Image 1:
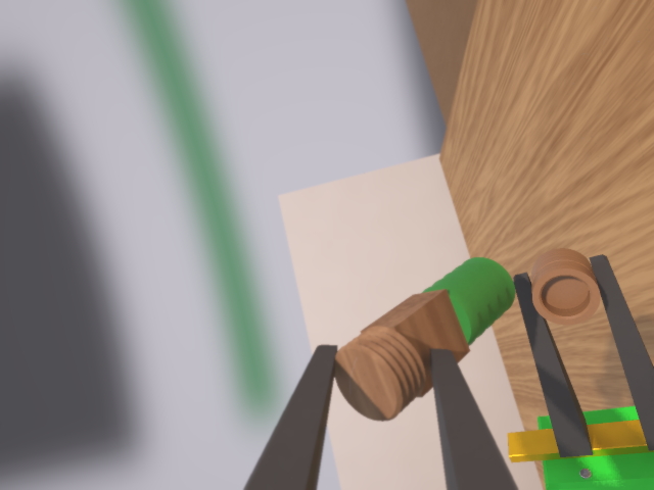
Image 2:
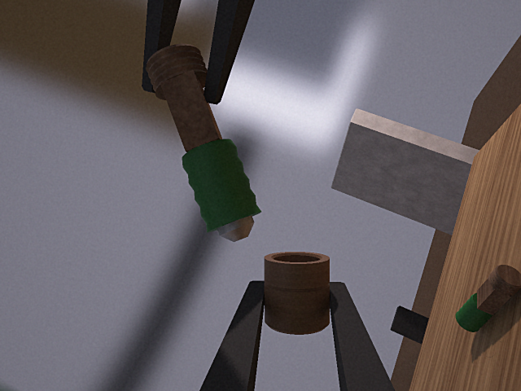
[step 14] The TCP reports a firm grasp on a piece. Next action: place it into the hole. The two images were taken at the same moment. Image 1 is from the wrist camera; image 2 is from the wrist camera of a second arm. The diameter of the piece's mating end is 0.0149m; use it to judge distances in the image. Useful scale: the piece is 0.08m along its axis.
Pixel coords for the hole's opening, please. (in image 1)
(565, 297)
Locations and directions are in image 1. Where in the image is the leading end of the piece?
(493, 279)
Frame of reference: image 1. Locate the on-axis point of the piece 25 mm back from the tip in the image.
(461, 305)
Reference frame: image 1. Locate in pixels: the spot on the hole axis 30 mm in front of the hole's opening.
(571, 335)
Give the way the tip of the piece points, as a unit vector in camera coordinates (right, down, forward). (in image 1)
[0.67, -0.32, 0.67]
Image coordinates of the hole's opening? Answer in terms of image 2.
(296, 257)
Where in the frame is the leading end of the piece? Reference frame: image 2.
(241, 239)
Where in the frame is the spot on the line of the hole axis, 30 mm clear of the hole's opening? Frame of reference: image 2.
(296, 173)
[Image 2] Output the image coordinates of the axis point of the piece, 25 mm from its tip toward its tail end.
(219, 181)
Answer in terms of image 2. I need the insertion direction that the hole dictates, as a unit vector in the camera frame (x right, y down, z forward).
[0.01, 1.00, 0.03]
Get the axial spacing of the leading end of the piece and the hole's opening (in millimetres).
4.1
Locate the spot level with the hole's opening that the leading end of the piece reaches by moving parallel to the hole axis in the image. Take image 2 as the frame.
(241, 249)
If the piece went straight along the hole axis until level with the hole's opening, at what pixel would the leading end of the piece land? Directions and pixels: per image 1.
(493, 275)
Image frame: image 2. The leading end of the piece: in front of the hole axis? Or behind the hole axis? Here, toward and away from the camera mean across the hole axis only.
behind
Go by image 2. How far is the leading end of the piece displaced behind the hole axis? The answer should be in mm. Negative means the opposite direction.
16.8
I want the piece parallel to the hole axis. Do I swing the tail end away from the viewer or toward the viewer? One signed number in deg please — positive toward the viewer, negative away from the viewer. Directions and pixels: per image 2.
7
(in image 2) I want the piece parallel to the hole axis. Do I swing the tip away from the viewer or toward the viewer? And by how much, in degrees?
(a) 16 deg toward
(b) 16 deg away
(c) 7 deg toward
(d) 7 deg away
d
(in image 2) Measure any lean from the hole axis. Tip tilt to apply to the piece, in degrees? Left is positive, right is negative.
+21°
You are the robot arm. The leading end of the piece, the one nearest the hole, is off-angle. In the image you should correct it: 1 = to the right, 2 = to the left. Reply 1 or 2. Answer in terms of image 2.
2
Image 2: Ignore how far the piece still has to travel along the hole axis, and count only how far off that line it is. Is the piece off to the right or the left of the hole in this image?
The left
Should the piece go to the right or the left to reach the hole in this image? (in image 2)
The right
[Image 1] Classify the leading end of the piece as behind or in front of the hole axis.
in front
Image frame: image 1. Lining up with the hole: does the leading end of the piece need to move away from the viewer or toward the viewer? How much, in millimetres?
8.7 mm away
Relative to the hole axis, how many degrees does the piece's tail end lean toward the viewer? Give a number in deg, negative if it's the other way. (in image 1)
-1
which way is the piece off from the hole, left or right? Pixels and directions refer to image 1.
left
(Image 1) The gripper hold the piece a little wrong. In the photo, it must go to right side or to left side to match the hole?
Right side
